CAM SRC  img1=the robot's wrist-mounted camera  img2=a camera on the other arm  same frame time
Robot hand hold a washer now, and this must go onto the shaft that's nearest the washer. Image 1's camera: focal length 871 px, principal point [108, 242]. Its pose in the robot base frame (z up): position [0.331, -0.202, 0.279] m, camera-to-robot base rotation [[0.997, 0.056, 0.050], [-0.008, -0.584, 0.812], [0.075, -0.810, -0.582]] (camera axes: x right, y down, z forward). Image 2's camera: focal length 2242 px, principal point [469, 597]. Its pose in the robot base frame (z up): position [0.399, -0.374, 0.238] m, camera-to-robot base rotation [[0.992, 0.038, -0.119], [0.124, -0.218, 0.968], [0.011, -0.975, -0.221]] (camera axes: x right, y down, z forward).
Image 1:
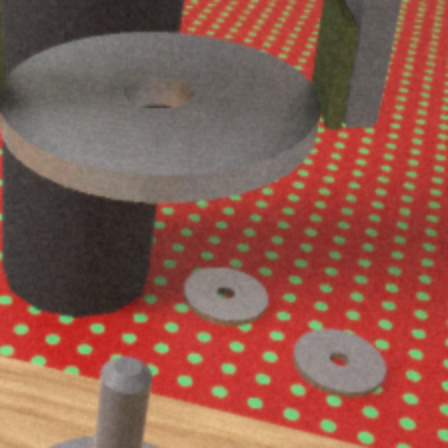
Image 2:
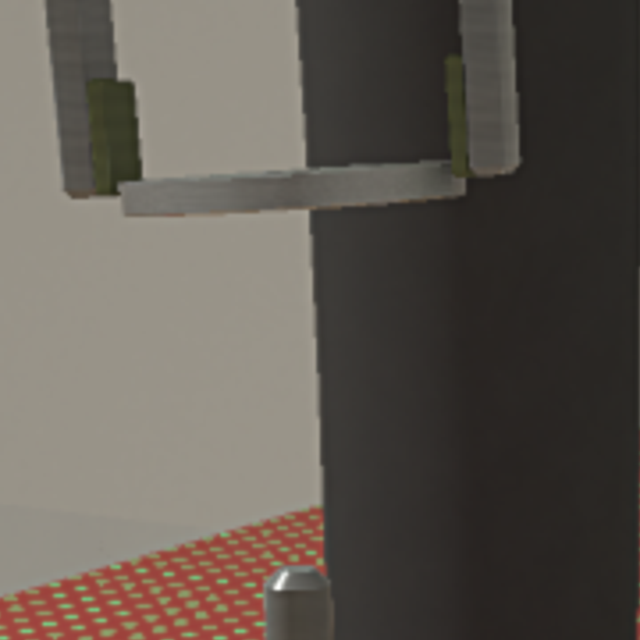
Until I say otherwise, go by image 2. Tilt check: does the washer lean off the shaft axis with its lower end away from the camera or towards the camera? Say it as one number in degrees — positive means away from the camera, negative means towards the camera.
-1

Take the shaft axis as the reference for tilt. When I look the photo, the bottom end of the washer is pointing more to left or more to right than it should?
right

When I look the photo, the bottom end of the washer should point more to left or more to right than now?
left
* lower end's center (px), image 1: [157, 119]
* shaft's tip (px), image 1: [127, 366]
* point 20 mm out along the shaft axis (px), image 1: [139, 271]
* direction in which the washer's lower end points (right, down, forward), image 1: [0.00, 0.82, 0.58]
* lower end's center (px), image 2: [294, 204]
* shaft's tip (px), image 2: [297, 568]
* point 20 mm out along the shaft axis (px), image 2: [296, 414]
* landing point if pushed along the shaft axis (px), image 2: [297, 568]
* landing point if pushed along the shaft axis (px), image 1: [127, 366]

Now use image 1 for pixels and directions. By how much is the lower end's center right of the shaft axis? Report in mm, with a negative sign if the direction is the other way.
0
